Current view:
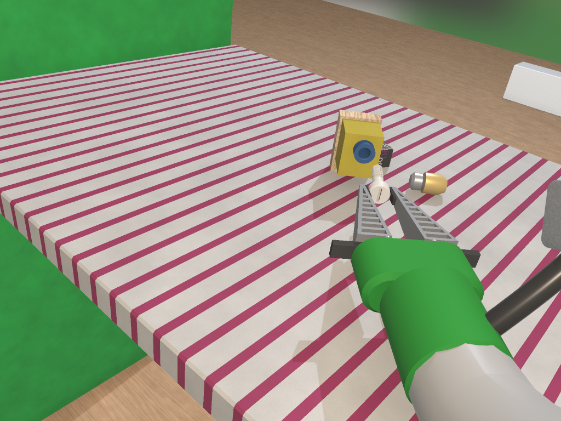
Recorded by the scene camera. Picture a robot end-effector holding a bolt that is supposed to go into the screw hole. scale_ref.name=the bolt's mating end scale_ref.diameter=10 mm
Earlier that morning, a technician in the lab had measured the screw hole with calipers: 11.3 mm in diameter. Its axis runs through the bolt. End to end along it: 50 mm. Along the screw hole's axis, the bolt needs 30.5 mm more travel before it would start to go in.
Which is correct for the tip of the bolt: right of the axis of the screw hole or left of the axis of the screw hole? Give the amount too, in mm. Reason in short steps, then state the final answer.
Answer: Leading end at (377, 169), screw hole at (364, 154)
Gap along the axis ≈ 30.5 mm
Pushed straight in, it lands at (373, 155)
Its miss has a component of 7.7 px right
Scale that way ≈ 1.03 px/mm
Offset = 7.7 / 1.03 = 7.5 mm
Final answer: Right, 7.5 mm
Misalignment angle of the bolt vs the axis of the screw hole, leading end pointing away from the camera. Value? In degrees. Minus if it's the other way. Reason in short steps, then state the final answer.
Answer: Leading end at (377, 169)
30 mm back along its center line: (378, 184)
If it were straight, that would be at (381, 184)
The difference has a component of 1.2 px towards the camera
At about 0.97 px/mm, that's 1.2 / 0.97 = 1.2 mm
Its back end leans asin(1.2 / 30) = 2° that way, so its leading end points away from the camera
Final answer: 2
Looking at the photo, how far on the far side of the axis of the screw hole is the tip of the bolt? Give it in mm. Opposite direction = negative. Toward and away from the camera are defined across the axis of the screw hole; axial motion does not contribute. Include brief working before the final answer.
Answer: Leading end at (377, 169), screw hole at (364, 154)
Gap along the axis ≈ 30.5 mm
Pushed straight in, it lands at (373, 155)
Its miss has a component of 3.3 px away from the camera
Scale that way ≈ 0.91 px/mm
Offset = 3.3 / 0.91 = 3.6 mm
Final answer: 3.6
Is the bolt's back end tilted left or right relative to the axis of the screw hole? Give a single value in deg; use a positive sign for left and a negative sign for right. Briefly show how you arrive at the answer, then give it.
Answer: Leading end at (377, 169)
30 mm back along its center line: (378, 184)
If it were straight, that would be at (381, 184)
The difference has a component of 3.1 px left
At about 1.15 px/mm, that's 3.1 / 1.15 = 2.7 mm
Its back end leans asin(2.7 / 30) = 5° that way, so its leading end points right
Final answer: 5
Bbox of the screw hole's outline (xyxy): [359, 148, 370, 159]
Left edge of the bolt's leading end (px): (372, 170)
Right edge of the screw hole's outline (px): (370, 152)
